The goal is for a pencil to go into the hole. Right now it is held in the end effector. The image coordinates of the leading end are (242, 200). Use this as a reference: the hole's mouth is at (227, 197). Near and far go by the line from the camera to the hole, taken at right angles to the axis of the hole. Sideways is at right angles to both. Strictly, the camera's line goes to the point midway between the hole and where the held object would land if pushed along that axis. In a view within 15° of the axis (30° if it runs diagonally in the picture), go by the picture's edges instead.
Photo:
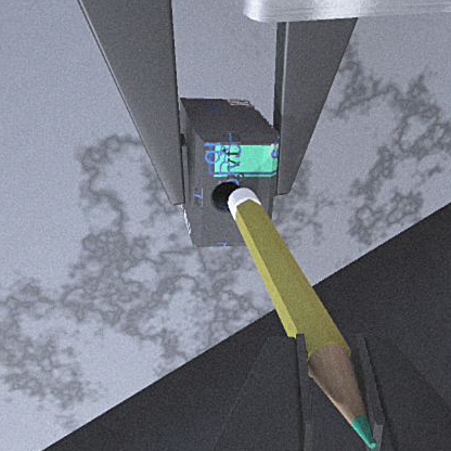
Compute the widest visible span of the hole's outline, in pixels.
31
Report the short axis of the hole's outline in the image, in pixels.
29
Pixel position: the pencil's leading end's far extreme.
(246, 210)
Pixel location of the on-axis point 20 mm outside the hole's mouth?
(239, 221)
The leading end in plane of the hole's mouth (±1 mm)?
yes
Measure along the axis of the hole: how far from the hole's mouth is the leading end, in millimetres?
0 mm
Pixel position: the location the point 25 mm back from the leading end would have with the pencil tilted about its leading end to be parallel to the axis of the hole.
(258, 232)
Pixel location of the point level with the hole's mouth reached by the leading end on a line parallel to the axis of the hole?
(241, 200)
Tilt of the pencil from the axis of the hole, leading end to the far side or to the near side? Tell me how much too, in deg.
4° to the far side
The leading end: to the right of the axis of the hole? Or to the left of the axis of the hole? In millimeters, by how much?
4 mm right
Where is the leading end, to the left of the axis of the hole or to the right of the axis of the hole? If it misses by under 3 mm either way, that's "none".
right
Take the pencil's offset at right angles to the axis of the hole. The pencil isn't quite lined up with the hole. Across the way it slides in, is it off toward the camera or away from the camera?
away
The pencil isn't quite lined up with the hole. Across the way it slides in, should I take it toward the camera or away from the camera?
toward
